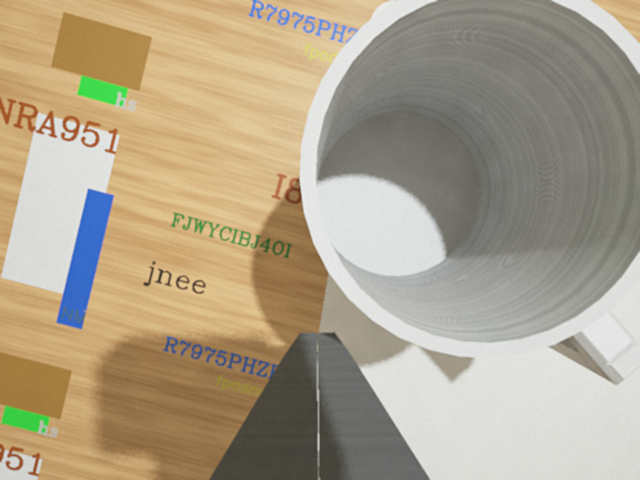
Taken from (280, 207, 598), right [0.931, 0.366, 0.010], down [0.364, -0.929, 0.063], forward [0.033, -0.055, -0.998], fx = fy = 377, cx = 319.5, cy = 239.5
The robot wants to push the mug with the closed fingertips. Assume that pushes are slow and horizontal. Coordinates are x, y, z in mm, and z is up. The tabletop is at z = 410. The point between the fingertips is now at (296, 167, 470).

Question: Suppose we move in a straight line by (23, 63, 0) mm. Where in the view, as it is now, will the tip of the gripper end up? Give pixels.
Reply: (447, 196)

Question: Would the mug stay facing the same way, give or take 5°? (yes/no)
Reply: yes
